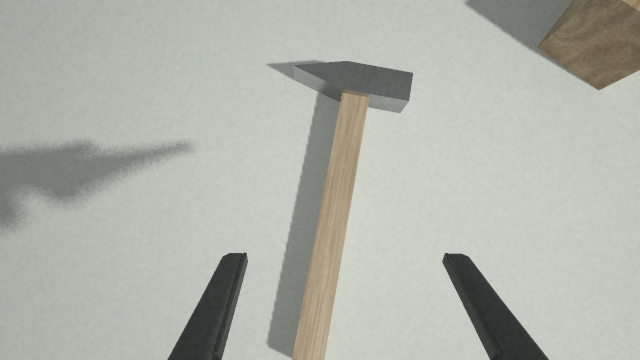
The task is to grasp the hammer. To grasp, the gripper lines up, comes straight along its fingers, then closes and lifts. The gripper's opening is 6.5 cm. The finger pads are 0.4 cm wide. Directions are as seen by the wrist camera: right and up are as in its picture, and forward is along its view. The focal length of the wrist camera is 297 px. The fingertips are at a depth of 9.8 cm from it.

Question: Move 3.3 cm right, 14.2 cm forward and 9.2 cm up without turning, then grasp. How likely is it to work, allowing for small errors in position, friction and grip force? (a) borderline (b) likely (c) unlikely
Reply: b

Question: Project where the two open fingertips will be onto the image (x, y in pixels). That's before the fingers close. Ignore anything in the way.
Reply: (330, 98) and (410, 98)

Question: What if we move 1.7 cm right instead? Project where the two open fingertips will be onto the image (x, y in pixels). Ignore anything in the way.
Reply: (298, 256) and (493, 257)

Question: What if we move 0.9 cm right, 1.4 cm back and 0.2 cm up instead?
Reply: (269, 261) and (495, 261)

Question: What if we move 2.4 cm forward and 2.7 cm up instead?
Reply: (261, 175) and (419, 176)

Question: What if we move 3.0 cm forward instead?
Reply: (264, 238) and (414, 239)
